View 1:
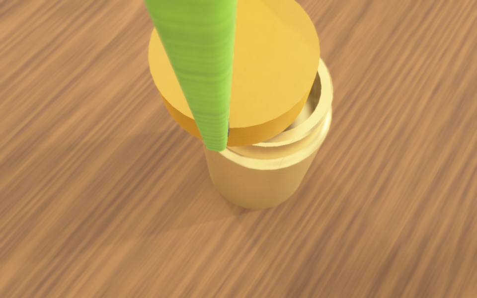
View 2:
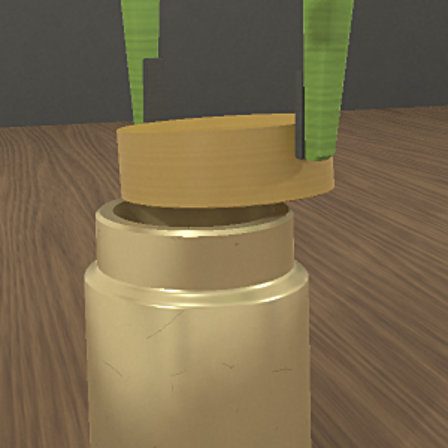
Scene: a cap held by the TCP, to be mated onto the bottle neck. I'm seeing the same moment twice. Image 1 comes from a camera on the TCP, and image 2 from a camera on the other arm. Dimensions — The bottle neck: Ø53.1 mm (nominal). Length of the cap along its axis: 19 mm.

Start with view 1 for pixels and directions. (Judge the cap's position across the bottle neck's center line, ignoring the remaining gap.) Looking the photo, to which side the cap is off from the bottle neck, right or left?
Left
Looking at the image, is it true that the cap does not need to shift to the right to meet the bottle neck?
No
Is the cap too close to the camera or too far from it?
Too far
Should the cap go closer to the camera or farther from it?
Closer
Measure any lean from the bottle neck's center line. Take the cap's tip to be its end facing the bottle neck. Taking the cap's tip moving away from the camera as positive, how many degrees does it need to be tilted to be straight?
-4°
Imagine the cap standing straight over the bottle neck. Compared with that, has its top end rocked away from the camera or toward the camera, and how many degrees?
Toward the camera, 4 degrees.
